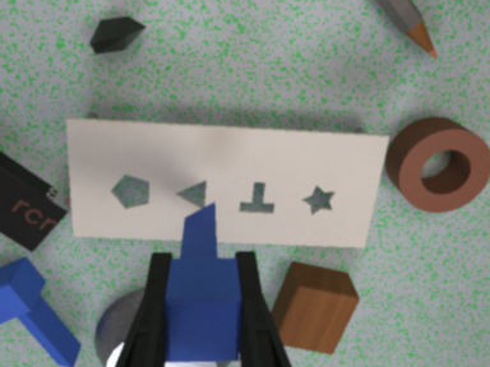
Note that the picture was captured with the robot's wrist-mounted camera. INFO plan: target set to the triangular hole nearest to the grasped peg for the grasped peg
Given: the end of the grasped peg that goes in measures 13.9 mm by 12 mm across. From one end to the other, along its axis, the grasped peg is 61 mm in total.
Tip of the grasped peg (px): [204, 217]
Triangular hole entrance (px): [195, 195]
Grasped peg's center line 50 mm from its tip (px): [203, 303]
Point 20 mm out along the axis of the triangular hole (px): [193, 223]
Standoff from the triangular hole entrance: 13 mm
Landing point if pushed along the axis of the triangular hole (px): [205, 200]
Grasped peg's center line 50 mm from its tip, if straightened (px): [202, 322]
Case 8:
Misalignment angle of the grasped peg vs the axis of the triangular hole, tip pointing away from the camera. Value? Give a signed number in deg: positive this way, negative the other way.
7
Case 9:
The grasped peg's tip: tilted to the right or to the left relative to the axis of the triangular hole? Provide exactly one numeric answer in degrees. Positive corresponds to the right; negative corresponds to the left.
0
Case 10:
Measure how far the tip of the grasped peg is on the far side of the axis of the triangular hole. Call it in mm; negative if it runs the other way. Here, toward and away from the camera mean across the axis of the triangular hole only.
2
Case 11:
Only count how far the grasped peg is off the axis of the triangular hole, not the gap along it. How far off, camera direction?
2 mm too far from the camera.
